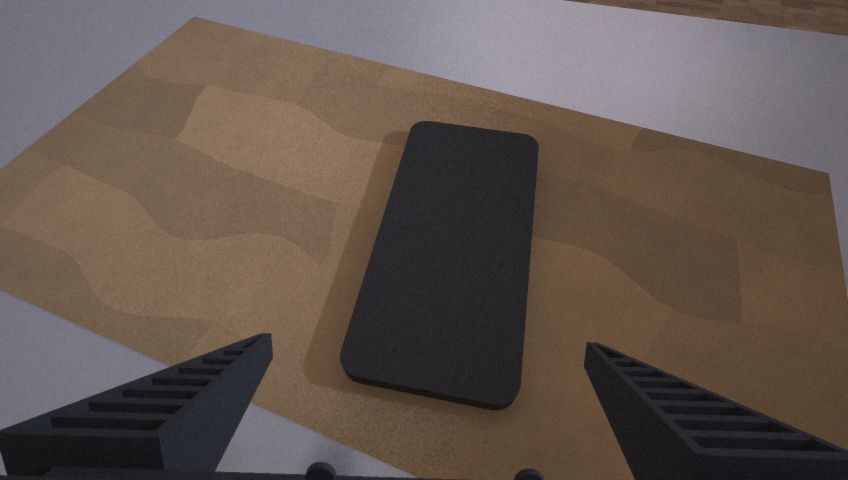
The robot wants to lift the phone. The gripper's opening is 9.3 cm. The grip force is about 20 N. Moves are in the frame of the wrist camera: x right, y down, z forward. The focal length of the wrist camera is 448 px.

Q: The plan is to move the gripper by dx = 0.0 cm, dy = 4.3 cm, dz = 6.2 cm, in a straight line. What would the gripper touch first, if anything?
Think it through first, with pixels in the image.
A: Path of the gripper's tip: (427, 349) to (426, 412)
Height above the table: 6.7 cm to -0.9 cm
After 6.5 cm, a finger hits the table at (542, 418).
Answer: The table

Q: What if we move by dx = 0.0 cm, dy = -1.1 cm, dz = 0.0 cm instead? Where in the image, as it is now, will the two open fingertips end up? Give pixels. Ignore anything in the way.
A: (272, 309) and (585, 318)

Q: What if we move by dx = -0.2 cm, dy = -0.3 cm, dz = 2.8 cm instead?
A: (291, 319) and (551, 326)

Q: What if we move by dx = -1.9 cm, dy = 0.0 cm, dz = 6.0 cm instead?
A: (276, 312) and (491, 318)

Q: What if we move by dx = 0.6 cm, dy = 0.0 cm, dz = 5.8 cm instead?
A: (331, 313) and (549, 319)
